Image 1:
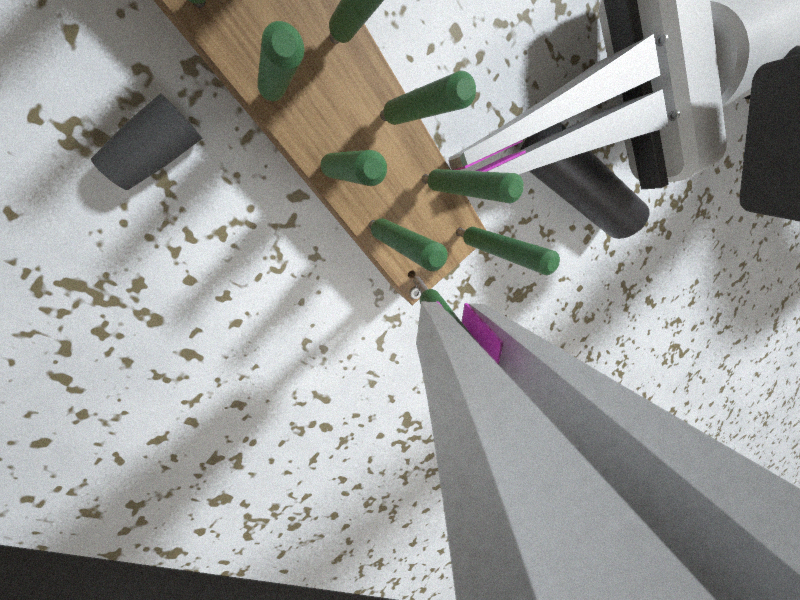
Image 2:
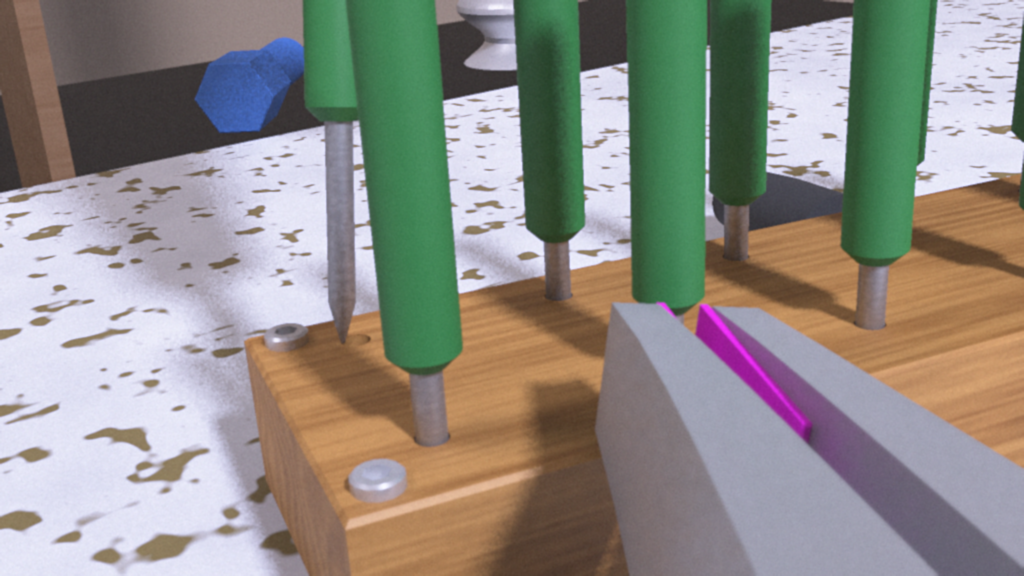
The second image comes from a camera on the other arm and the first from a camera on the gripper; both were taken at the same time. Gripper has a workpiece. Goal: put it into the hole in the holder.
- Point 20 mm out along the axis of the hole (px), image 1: (428, 286)

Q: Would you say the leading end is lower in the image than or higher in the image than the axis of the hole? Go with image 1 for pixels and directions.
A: Lower

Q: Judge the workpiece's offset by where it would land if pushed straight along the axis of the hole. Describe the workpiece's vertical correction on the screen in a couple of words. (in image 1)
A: Move it up
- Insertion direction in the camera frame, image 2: [0.06, 0.93, 0.37]
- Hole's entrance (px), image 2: (355, 340)
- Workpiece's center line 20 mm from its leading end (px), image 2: (340, 206)
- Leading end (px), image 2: (342, 343)

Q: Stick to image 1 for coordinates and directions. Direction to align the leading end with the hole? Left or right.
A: Left

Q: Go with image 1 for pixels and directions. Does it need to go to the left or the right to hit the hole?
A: left
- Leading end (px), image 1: (414, 276)
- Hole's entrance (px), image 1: (411, 274)
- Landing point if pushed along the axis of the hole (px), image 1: (414, 276)

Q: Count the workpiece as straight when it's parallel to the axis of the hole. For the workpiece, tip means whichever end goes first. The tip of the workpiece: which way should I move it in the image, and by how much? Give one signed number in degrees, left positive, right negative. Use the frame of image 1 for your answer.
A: 12°
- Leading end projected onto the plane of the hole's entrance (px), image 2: (343, 344)
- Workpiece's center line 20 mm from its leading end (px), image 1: (423, 288)

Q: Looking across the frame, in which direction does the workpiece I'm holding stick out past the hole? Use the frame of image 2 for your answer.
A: To the left.

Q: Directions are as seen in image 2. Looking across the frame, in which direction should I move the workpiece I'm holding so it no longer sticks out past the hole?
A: To the right.

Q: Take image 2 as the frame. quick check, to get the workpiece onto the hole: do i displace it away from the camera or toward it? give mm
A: away from the camera, 0.9 mm

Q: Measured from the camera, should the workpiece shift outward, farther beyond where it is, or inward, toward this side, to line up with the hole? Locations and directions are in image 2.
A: Outward
